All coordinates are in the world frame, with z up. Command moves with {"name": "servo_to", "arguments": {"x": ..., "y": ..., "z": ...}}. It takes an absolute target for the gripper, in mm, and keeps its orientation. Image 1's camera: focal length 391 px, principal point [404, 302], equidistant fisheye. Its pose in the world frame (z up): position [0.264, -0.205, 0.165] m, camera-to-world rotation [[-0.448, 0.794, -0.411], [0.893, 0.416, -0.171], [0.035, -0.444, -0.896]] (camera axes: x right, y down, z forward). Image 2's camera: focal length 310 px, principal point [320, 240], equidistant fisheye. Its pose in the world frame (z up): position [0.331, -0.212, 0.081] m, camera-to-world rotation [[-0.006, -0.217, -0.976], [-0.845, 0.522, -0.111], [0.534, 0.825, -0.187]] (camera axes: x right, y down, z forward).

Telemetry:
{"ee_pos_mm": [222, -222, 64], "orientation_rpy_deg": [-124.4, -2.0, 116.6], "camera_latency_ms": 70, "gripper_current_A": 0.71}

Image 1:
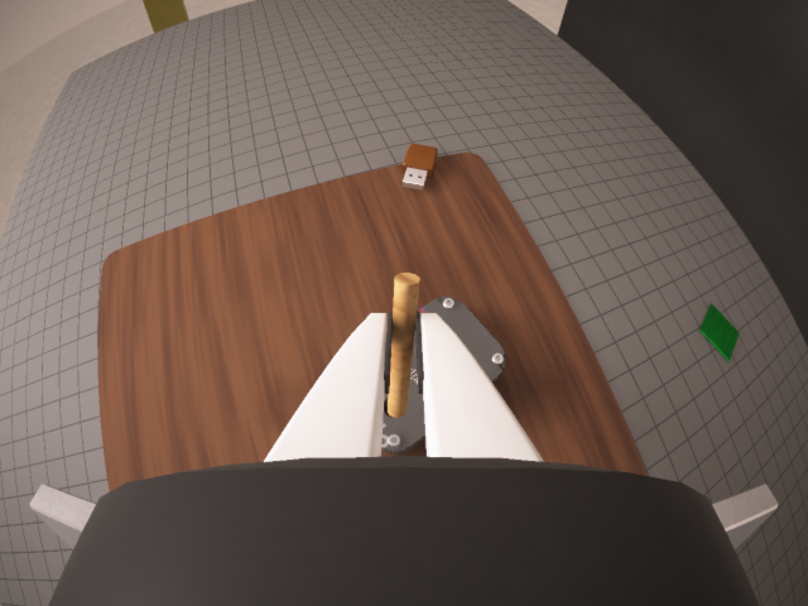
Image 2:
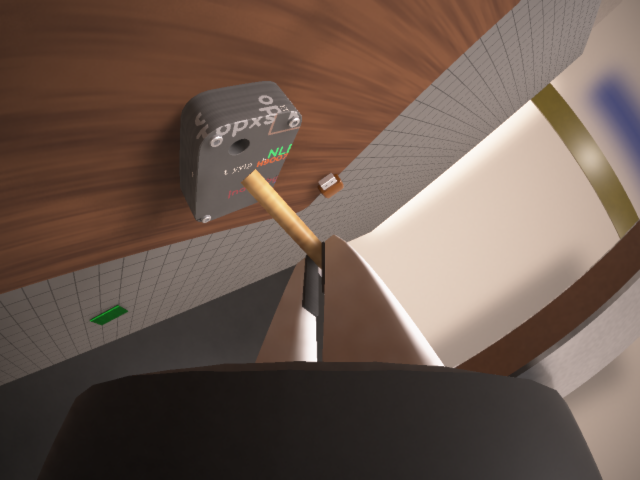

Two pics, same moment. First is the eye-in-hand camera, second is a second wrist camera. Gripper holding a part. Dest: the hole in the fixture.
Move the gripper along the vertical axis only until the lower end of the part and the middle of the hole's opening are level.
{"name": "servo_to", "arguments": {"x": 222, "y": -222, "z": 51}}
